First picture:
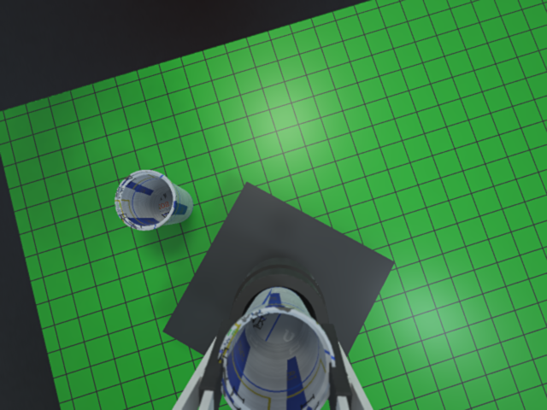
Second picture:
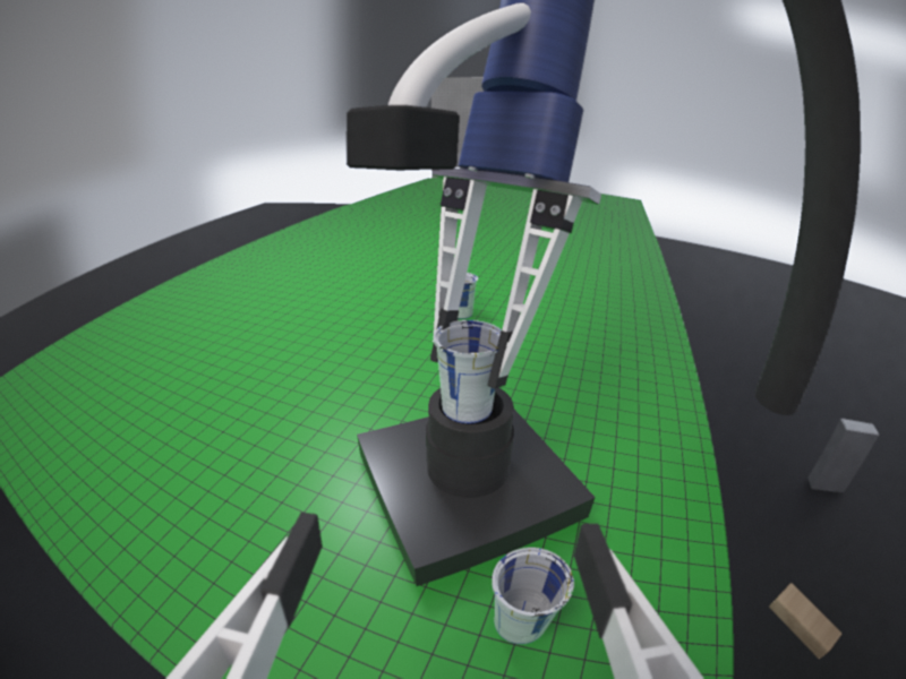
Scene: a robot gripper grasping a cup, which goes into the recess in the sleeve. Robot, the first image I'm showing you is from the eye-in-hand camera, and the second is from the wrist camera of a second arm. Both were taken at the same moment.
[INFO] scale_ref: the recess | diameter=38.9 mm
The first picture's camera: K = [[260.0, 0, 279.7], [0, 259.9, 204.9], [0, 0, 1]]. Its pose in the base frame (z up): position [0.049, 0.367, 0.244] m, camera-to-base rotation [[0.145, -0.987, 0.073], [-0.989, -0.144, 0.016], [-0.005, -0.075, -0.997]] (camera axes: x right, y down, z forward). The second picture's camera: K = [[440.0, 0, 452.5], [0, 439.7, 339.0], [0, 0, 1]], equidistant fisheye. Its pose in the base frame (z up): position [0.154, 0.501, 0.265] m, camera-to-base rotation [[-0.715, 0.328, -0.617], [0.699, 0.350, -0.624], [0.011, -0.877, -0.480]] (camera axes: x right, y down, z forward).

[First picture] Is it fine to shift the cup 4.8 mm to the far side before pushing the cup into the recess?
Yes. It's already straight, so go ahead.
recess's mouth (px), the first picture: (278, 325)
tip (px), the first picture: (277, 315)
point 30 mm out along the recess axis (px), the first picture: (278, 355)
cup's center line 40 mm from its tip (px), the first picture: (276, 355)
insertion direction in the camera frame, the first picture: [0.00, 0.07, 1.00]
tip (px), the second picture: (467, 407)
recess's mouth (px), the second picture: (471, 403)
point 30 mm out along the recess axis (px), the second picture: (472, 360)
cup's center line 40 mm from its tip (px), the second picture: (469, 348)
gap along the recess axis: 0.2 mm
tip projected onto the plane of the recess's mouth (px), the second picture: (467, 408)
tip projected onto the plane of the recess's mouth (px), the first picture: (277, 315)
